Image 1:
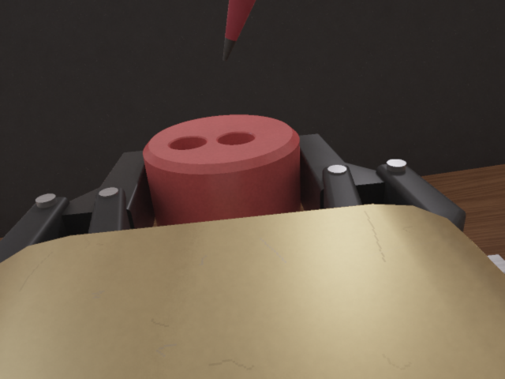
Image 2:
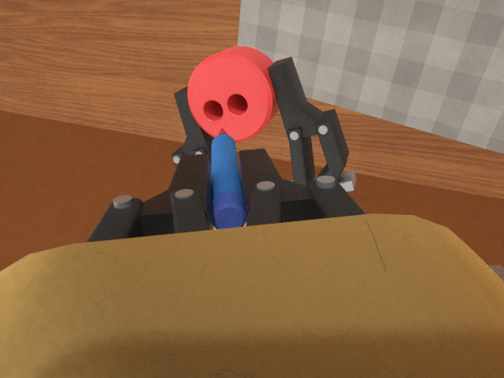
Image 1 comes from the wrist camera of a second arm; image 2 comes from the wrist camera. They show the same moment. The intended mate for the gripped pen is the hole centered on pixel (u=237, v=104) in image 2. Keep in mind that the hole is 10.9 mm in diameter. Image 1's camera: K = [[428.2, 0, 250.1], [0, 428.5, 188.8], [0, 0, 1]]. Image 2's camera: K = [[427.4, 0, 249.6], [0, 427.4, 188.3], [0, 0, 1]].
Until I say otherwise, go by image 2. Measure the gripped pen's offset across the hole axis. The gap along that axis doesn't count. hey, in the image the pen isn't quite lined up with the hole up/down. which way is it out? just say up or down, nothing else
down

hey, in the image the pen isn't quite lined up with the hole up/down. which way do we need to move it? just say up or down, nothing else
up

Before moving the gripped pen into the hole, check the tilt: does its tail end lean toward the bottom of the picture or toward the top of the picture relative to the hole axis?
Up

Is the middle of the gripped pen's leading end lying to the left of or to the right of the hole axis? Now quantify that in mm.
Right, 0.4 mm

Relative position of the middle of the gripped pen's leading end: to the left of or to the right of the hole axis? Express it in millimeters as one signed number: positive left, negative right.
-0.4

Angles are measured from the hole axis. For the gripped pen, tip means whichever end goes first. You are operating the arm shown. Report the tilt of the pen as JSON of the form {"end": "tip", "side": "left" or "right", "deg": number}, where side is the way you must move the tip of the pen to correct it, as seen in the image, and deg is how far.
{"end": "tip", "side": "right", "deg": 22}

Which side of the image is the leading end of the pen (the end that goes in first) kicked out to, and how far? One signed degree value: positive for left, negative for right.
22°
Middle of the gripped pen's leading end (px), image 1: (224, 60)
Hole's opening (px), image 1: (236, 137)
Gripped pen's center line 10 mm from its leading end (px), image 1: (235, 20)
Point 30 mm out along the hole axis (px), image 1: (226, 28)
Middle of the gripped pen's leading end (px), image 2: (222, 129)
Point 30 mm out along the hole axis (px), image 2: (215, 123)
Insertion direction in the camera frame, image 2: [0.30, -0.44, 0.85]
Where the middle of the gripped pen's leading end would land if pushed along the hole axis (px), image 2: (238, 115)
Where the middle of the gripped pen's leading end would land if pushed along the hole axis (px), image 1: (232, 144)
